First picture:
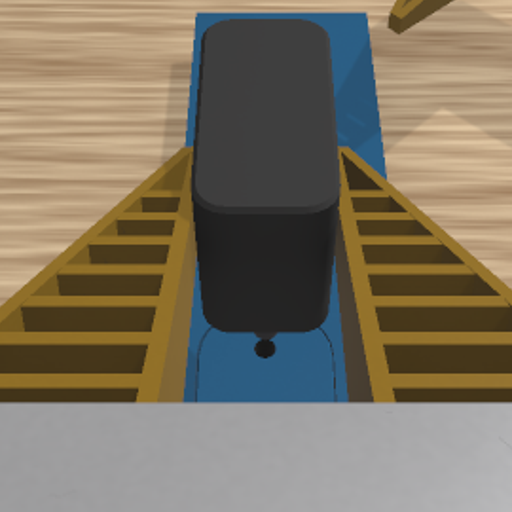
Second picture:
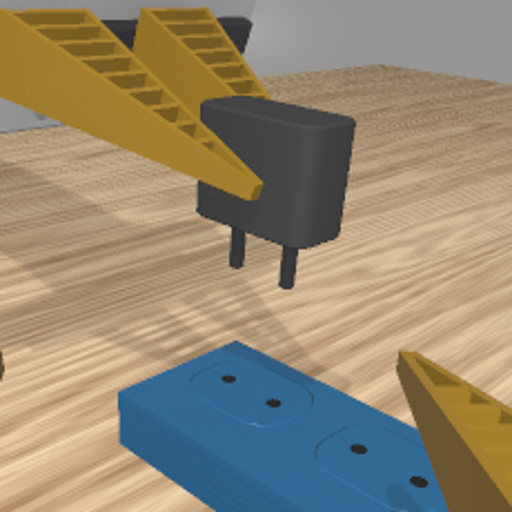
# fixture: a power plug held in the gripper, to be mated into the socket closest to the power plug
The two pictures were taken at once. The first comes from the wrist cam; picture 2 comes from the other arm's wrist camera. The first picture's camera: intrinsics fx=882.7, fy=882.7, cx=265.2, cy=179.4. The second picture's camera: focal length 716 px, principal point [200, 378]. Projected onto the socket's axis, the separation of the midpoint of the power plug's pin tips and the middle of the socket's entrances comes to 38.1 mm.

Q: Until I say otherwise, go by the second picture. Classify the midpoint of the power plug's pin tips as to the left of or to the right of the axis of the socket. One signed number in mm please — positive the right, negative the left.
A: -0.1
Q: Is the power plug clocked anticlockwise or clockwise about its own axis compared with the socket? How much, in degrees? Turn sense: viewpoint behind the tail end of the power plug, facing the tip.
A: 0°
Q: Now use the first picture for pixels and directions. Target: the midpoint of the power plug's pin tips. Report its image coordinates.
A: [265, 285]
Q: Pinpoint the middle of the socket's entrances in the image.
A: [265, 387]
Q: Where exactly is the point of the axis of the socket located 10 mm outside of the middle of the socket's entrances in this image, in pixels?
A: [265, 363]
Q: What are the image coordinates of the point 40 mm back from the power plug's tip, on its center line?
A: [265, 129]
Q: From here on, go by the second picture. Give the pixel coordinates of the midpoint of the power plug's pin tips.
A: [260, 276]
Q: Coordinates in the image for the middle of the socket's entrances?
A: [250, 390]
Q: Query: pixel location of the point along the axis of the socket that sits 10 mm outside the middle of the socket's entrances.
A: [253, 362]
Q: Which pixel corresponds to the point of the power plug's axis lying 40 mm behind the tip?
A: [274, 131]
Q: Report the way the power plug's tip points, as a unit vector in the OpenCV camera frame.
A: [-0.04, 0.86, 0.51]
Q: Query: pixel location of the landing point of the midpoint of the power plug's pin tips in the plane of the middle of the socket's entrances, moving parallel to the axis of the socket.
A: [250, 390]
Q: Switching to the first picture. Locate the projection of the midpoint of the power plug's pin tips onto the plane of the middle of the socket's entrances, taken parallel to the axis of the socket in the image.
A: [265, 387]
